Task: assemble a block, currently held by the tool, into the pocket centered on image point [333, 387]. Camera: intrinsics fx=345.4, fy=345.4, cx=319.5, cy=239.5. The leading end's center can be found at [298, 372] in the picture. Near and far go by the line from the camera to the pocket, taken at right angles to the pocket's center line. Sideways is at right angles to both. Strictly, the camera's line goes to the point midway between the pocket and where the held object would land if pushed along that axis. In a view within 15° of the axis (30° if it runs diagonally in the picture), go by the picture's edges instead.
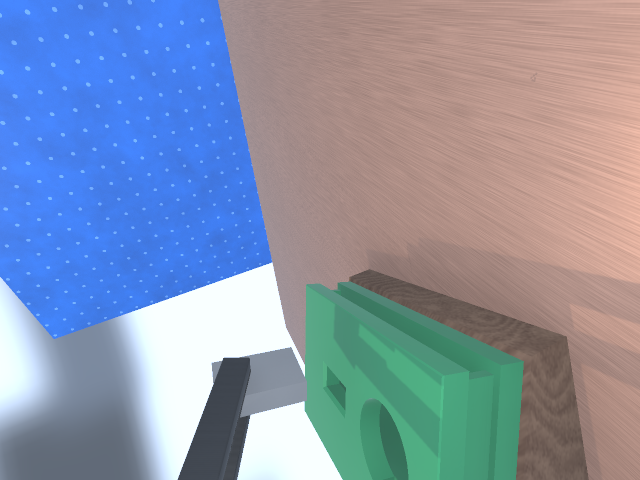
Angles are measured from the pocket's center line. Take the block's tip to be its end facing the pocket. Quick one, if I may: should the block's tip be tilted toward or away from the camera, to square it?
Away

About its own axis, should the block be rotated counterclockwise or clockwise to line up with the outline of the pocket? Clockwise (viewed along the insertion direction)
Counterclockwise

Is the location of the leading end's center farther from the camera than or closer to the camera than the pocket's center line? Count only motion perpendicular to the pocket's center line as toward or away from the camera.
Closer

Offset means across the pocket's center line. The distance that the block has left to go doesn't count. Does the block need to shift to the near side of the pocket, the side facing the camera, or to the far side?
far

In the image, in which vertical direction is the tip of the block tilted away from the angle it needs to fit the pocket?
Up

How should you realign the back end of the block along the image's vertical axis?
Tilt it up

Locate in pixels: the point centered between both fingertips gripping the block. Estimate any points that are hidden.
[238, 380]

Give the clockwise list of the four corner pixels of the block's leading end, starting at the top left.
[291, 347], [306, 381], [306, 400], [291, 364]

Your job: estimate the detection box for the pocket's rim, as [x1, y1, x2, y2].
[323, 365, 344, 413]

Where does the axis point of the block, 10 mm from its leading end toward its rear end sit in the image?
[272, 377]

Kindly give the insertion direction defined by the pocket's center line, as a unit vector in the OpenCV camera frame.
[0.94, -0.01, 0.34]

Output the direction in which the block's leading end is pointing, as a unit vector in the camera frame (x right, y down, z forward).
[0.94, -0.09, 0.32]

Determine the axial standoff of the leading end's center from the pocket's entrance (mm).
18.7

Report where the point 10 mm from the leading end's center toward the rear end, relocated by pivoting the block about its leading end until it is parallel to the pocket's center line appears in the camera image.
[272, 376]

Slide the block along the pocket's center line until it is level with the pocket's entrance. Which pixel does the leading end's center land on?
[343, 365]
